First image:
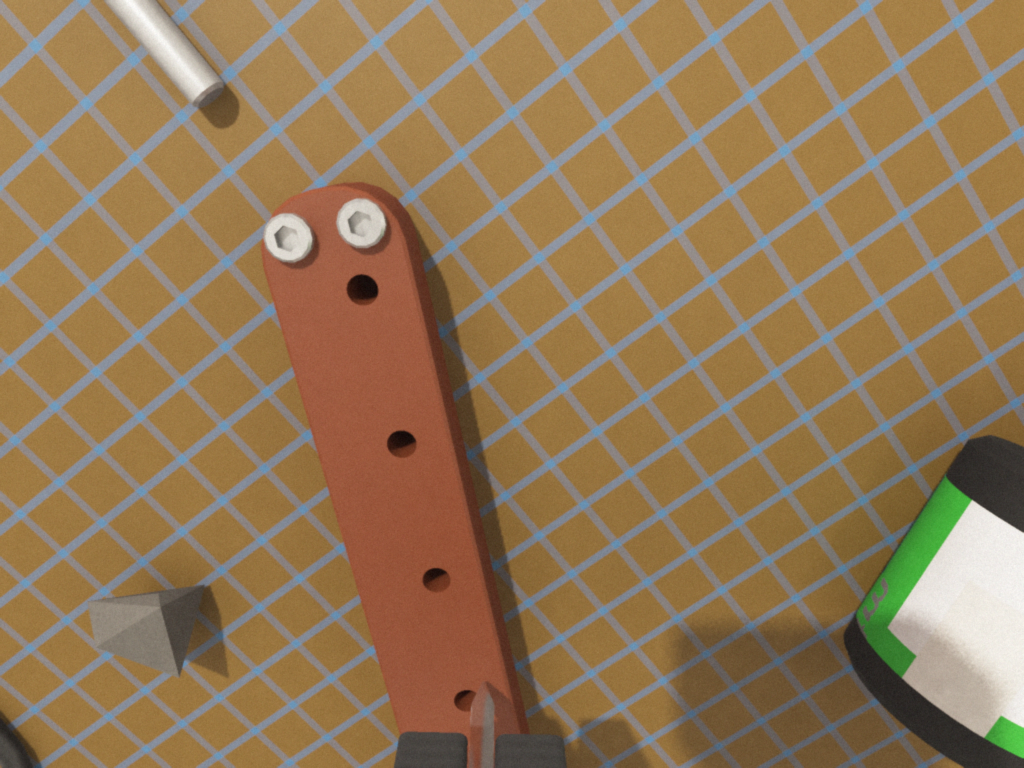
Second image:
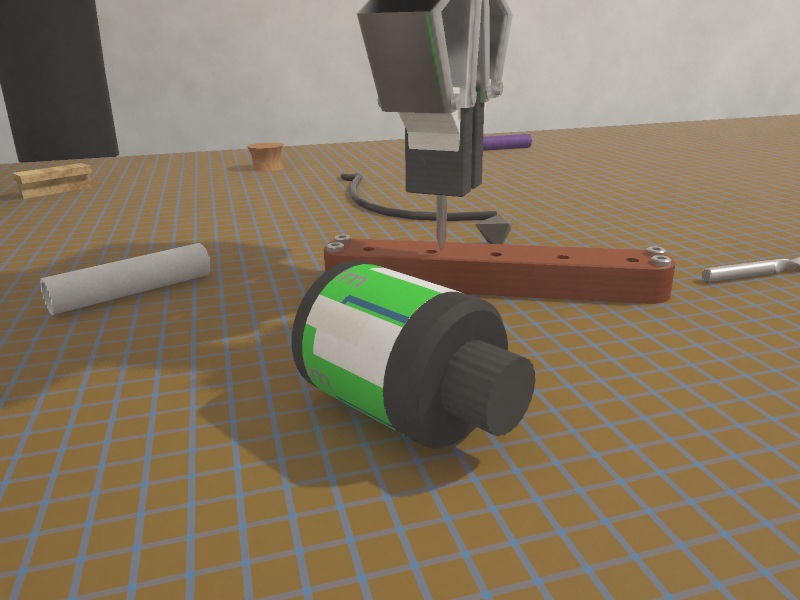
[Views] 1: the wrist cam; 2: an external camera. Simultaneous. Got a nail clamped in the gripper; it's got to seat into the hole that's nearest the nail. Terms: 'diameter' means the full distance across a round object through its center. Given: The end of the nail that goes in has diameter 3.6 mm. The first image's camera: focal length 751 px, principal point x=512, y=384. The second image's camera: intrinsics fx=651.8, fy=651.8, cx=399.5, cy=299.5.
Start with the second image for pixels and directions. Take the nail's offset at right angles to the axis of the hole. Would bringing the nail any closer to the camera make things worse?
Yes
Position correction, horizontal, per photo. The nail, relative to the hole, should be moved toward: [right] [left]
Left
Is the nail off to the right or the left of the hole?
It's off to the right.
